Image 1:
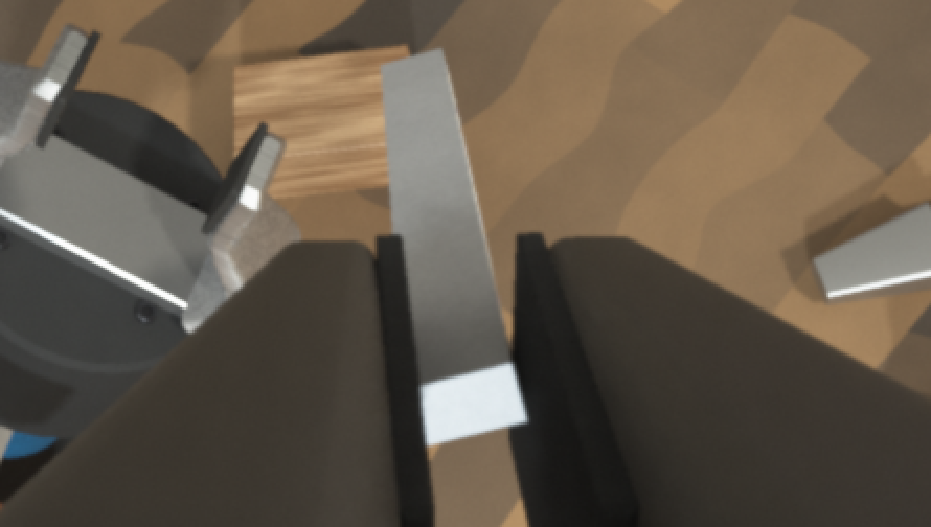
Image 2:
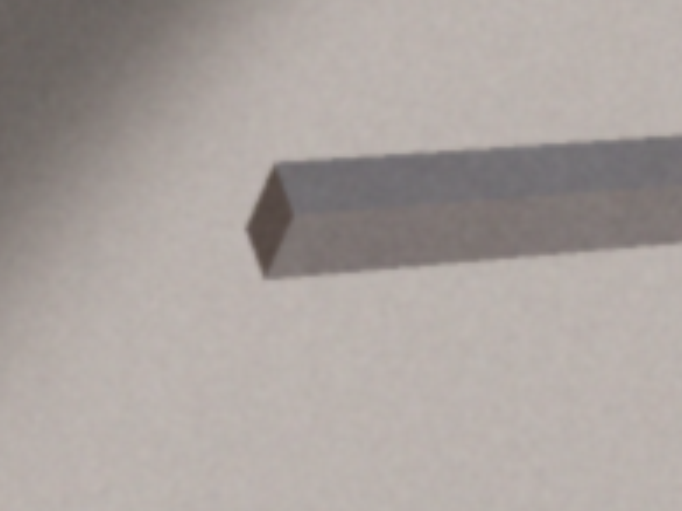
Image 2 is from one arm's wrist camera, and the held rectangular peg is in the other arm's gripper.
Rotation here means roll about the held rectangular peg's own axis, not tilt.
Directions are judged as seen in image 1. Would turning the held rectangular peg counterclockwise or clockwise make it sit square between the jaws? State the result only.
clockwise

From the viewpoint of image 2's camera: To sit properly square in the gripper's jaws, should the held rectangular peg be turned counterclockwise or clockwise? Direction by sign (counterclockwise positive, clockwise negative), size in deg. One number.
15

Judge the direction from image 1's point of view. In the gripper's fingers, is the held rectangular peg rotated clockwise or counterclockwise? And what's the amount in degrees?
15° counterclockwise

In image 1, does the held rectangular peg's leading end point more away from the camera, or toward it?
away

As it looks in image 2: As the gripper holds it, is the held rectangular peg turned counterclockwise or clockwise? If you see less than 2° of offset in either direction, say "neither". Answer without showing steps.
clockwise
